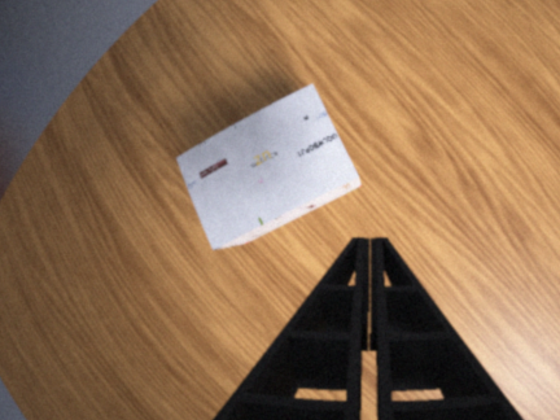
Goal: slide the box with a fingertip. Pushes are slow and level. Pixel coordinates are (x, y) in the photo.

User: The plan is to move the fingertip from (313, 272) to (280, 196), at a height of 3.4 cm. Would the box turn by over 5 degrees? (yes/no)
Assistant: no
